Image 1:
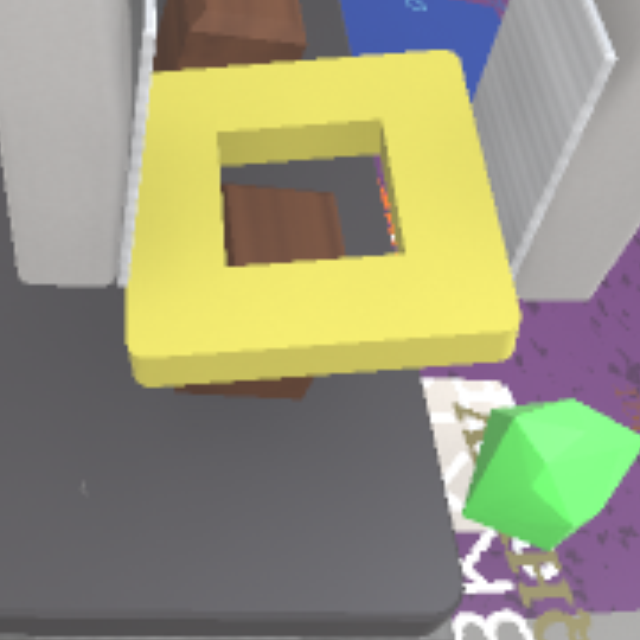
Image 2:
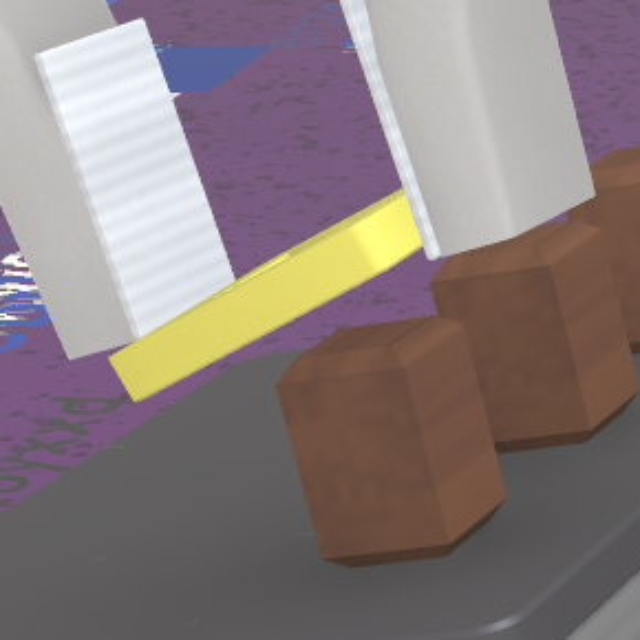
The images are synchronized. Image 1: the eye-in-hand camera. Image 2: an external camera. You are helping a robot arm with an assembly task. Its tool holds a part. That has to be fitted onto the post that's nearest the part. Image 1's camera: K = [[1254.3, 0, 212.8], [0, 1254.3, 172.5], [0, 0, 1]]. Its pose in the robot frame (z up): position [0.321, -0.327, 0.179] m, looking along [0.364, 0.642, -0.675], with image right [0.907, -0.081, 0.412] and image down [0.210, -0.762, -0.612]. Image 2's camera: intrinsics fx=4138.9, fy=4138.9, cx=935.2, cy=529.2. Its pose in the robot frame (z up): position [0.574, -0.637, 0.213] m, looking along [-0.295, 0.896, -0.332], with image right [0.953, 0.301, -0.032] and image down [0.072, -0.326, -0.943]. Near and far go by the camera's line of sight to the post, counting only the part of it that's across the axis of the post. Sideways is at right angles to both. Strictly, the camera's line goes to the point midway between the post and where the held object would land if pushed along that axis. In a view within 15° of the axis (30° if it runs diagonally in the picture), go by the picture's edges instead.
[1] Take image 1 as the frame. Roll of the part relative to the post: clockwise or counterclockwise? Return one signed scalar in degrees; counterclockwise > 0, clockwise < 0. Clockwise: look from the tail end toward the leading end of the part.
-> -2
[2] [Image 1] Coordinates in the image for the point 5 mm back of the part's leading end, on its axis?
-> [306, 193]
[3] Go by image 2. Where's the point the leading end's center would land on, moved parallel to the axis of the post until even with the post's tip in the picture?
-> [351, 347]
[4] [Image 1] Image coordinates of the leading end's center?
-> [307, 223]
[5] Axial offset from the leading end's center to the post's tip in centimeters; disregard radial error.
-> 0.67 cm
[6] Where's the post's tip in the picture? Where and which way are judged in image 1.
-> [282, 230]
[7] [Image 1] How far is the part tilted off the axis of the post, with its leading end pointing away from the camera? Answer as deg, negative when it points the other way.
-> 8
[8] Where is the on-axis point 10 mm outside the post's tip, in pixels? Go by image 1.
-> [308, 172]
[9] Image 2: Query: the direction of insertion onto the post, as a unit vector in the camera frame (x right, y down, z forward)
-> [0.21, 0.94, 0.27]
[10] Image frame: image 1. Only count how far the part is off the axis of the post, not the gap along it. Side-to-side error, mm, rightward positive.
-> 2.1 mm
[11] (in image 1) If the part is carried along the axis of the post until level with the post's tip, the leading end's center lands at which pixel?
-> [289, 261]
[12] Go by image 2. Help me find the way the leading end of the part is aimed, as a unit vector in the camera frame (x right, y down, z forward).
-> [0.48, 0.86, 0.16]
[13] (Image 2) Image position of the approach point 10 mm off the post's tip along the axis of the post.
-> [342, 249]
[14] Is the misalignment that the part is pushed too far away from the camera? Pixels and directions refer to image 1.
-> No
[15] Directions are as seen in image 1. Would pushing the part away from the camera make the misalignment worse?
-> No
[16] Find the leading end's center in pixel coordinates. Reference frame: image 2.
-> [336, 288]
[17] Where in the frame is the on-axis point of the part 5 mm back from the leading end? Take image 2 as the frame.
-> [312, 248]
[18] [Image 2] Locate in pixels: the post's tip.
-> [365, 337]
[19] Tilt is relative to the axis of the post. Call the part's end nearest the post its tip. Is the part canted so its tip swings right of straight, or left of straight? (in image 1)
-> Right
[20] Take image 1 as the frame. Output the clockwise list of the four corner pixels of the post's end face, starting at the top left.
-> [225, 184], [325, 193], [340, 278], [235, 270]
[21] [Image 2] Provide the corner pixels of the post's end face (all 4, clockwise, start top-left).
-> [294, 359], [341, 328], [435, 315], [390, 345]
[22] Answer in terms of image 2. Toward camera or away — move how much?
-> 3.8 mm away from the camera.
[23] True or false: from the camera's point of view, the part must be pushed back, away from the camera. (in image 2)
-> True
